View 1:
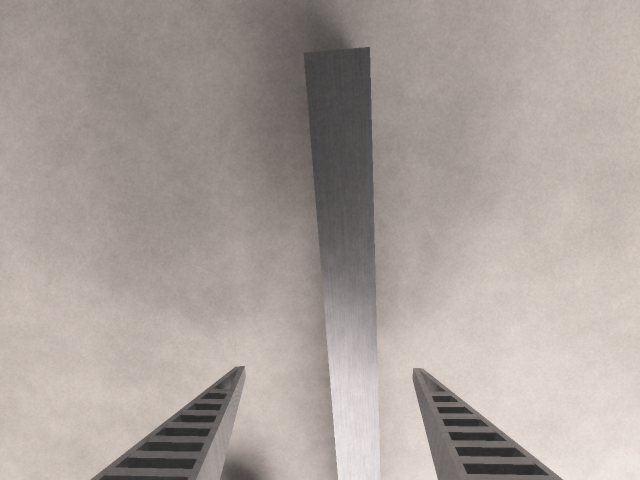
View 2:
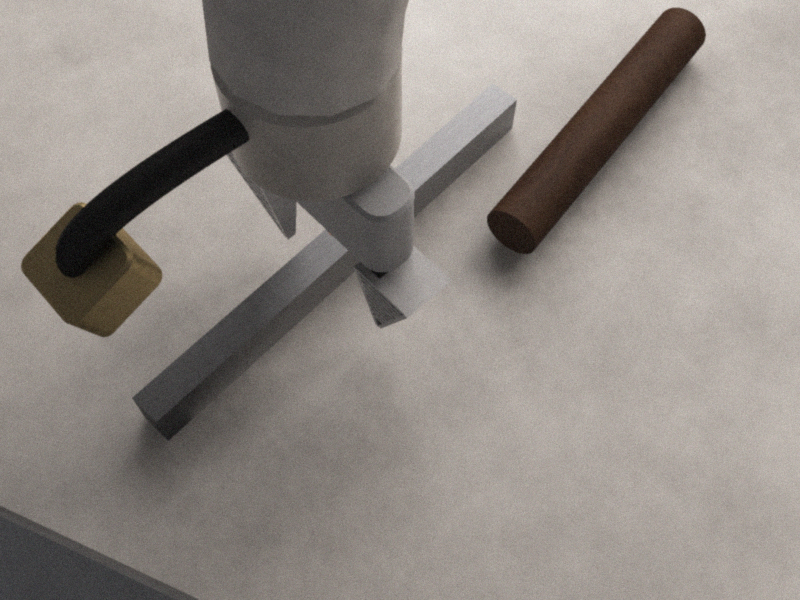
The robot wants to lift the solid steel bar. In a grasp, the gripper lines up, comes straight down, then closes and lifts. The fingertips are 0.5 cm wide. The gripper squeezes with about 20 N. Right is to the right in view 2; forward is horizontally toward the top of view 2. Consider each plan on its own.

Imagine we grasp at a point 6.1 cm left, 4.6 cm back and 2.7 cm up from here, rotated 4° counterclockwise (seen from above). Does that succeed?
No

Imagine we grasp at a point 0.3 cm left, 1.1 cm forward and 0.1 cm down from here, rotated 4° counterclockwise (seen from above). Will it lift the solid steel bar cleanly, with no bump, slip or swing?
Yes

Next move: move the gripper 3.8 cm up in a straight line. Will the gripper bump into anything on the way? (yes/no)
no

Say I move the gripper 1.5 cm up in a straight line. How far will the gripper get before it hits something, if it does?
All the way

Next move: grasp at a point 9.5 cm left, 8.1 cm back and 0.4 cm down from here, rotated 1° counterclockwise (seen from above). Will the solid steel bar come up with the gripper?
No.

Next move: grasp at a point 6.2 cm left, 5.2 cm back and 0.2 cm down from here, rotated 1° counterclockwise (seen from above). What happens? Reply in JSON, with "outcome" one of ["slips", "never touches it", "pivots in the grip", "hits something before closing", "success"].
{"outcome": "pivots in the grip"}

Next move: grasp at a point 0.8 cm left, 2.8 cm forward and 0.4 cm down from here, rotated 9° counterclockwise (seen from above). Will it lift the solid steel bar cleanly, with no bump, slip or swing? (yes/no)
yes

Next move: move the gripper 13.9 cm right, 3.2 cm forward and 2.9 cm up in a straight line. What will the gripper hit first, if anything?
The solid steel bar

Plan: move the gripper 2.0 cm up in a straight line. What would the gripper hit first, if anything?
Nothing

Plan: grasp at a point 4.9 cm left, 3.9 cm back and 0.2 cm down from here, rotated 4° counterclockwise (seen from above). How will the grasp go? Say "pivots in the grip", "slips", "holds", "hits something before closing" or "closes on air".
pivots in the grip

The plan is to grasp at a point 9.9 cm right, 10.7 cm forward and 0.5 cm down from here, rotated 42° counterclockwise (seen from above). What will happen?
A finger hits the rod on the way in.

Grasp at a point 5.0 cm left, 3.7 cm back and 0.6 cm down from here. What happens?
It swings in the fingers, since they grip too far from its center of mass.
